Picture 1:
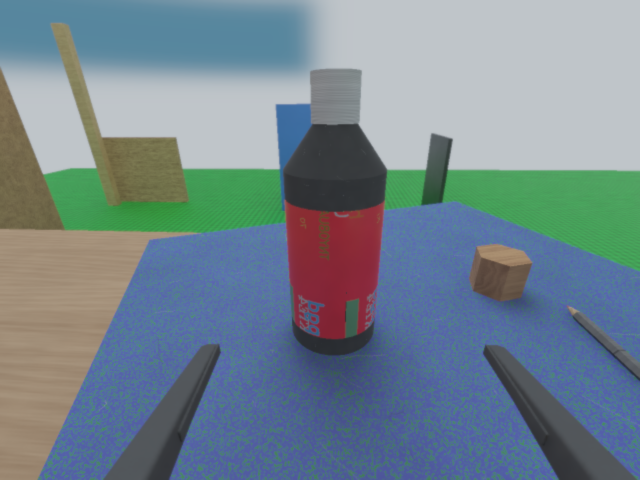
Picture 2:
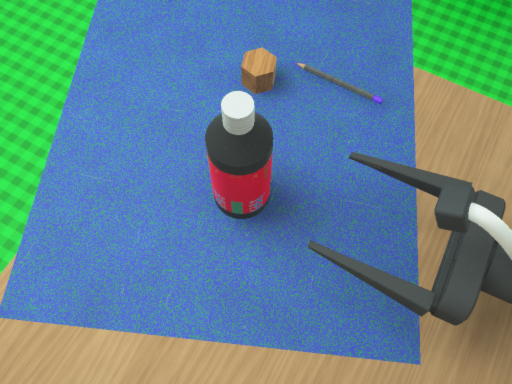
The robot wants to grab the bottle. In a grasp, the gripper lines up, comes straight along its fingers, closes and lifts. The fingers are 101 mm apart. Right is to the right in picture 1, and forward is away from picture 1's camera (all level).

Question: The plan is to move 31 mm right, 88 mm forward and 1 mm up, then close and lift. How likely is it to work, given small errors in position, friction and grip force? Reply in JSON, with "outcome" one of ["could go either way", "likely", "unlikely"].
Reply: {"outcome": "unlikely"}

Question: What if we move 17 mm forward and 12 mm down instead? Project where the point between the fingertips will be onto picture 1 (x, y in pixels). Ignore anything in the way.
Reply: [346, 340]

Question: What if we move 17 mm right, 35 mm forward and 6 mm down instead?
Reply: [377, 305]

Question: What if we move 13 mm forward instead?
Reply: [348, 325]

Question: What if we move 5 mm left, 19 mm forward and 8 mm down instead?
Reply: [335, 330]
